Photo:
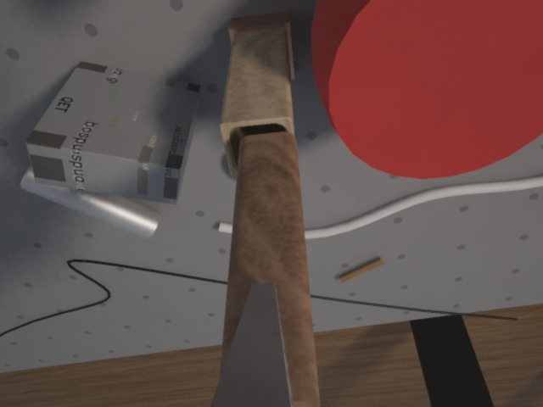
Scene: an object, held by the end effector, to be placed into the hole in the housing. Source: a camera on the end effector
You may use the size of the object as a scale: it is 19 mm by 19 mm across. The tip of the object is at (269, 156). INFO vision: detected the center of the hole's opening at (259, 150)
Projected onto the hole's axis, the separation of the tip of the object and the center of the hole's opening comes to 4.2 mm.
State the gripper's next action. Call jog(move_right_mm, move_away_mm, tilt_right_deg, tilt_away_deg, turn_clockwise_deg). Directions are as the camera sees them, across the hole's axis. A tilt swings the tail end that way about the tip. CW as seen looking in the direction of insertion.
jog(-3.6, 0.4, 0, 3, 0)
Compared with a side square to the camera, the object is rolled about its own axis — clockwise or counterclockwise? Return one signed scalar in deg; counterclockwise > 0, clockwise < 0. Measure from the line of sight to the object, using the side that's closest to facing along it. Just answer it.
7
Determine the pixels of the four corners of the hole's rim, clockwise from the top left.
(226, 129), (284, 124), (289, 168), (237, 173)
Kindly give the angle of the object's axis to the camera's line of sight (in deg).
37
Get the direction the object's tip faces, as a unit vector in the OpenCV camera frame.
[-0.01, -0.68, 0.73]
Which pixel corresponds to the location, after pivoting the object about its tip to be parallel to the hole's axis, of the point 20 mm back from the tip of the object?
(269, 197)
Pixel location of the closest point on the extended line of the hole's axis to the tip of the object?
(259, 157)
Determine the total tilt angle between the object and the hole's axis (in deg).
3
